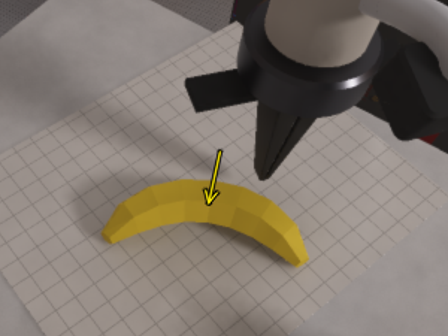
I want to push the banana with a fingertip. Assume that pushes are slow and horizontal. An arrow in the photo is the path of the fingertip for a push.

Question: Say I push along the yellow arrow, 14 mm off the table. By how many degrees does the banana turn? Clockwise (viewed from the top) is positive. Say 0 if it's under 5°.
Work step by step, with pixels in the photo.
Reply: The push goes from (220, 151) to (208, 202).
In the photo, it goes mostly down.
The center of mass is at (207, 211).
The push's line passes through the center of mass.
Pushing down, through the center of mass, slides it with almost no turn.
Answer: 0
